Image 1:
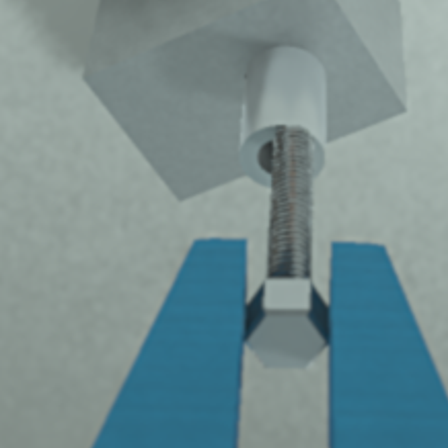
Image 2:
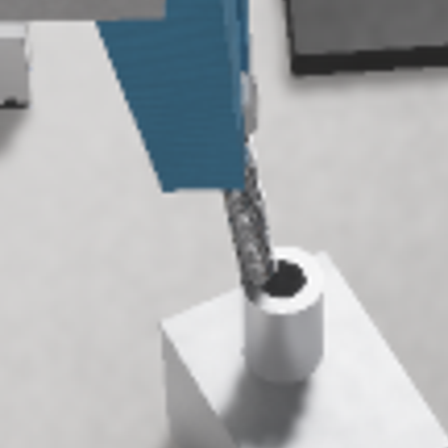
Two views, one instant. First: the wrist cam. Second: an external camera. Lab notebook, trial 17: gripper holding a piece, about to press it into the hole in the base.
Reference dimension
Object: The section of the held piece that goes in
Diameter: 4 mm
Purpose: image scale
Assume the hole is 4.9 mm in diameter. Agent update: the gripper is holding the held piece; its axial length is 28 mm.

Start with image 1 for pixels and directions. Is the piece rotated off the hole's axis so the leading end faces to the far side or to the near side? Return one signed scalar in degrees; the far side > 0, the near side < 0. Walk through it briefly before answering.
Leading end at (293, 140)
20 mm back along its center line: (288, 274)
If it were straight, that would be at (289, 293)
The difference has a component of 18.0 px to the near side
At about 8.32 px/mm, that's 18.0 / 8.32 = 2.2 mm
Its rear end leans asin(2.2 / 20) = 6° that way, so its leading end points to the far side
Answer: +6
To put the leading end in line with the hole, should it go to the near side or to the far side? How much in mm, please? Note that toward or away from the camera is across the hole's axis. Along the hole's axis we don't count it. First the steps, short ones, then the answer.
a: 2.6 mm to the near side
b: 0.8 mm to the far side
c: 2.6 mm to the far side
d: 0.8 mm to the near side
Image 1: leading end at (293, 140), hole at (282, 157)
Image 2: leading end at (258, 268), hole at (282, 279)
Let g be the gap along the axis, d the offset away from image 1's camera, and s the offset to the right in image 1
s ≈ 1.1 mm
In image 1 it looks -1.7 mm out along the axis: 0.66 g + 0.75 d = -1.7
In image 2 it looks -2.5 mm across the axis (right is positive): 1.0 d + 0.05 s = -2.5
Solving: g = 0.3 mm, d = -2.6 mm
Answer: c
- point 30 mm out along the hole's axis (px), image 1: (272, 403)
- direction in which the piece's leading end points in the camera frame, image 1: [0.02, -0.47, 0.88]
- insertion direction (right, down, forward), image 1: [0.02, -0.56, 0.83]
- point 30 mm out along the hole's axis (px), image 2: (279, 89)
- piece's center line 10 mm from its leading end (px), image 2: (245, 208)
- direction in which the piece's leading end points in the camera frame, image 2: [0.09, 0.55, 0.83]
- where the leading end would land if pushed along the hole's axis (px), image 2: (258, 270)
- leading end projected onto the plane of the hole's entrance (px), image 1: (293, 138)
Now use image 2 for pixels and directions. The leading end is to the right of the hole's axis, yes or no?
no
